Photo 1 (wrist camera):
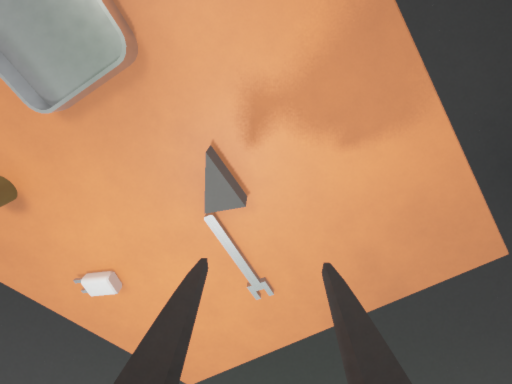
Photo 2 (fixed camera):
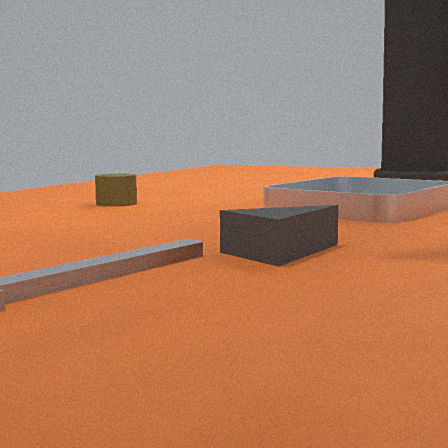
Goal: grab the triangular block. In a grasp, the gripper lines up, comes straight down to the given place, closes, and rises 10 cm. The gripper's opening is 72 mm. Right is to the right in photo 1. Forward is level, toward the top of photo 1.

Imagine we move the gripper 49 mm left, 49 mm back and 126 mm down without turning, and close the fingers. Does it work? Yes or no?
No

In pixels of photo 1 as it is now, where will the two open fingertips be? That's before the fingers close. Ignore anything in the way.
(193, 214) and (253, 216)

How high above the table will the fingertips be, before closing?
10 mm

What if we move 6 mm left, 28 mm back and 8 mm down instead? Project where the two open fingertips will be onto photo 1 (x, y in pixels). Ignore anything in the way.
(205, 283) and (306, 287)

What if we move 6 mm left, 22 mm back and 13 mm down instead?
(207, 271) and (306, 275)
